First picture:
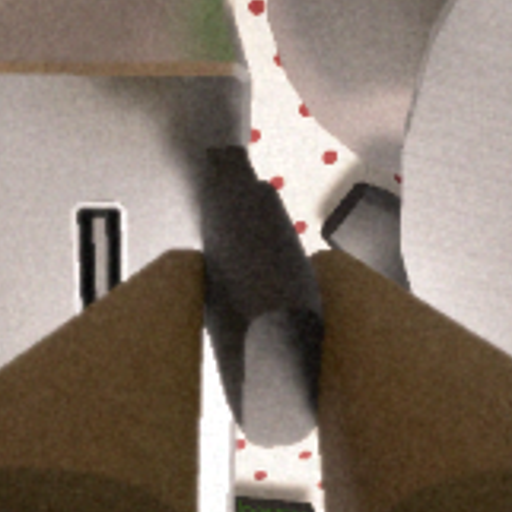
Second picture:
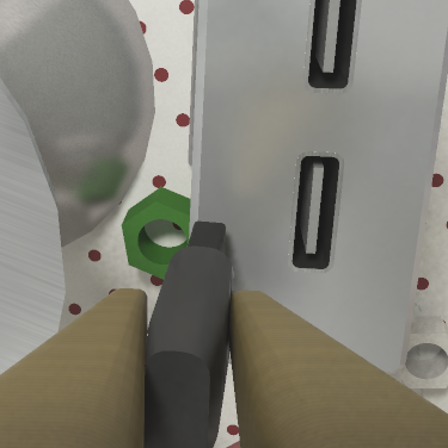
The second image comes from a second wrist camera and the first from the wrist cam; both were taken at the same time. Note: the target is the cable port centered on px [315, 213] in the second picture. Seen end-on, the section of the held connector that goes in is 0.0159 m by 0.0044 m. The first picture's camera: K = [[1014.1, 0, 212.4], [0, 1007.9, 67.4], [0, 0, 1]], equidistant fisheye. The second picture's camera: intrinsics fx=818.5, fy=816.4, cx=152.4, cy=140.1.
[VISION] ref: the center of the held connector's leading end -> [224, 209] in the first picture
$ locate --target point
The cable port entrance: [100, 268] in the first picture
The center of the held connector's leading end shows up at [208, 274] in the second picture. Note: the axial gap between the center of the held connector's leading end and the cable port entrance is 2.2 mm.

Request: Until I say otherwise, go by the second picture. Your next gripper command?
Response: Tilt the held connector's back end 5° right, pivoting on its tip. Move the held connector 15.3 mm right and 6.6 mm toward the camera. Then slide it straight in.
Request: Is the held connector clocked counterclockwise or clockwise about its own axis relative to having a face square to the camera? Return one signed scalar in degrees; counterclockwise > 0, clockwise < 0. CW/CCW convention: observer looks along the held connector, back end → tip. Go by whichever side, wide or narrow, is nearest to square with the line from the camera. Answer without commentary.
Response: 10
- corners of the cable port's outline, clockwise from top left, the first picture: [76, 206], [121, 206], [123, 326], [81, 326]
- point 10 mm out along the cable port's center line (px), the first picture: [97, 316]
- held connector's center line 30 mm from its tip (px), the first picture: [279, 372]
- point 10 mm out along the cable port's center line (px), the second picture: [324, 246]
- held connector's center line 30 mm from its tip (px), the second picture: [177, 408]
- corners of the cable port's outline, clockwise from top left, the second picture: [301, 155], [340, 157], [328, 269], [291, 267]
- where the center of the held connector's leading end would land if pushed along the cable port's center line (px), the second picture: [208, 266]
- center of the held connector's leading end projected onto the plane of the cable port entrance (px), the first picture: [223, 200]
